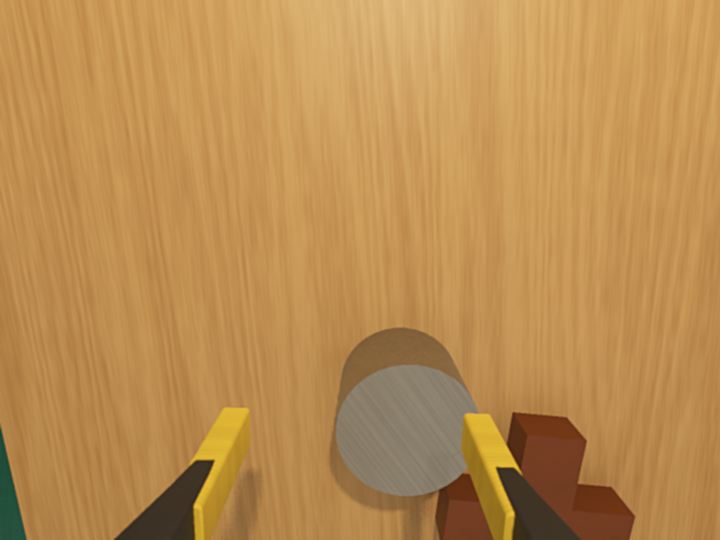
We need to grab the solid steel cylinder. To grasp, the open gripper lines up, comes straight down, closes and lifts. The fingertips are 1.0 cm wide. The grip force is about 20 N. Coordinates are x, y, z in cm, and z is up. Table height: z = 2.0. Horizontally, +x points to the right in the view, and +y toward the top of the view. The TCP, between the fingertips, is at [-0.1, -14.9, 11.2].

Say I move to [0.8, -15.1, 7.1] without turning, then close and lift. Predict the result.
The fingers miss it, and close on air.

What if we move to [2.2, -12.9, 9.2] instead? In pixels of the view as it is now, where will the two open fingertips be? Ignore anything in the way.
[330, 341] and [520, 346]

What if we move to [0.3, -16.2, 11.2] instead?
[266, 463] and [473, 468]
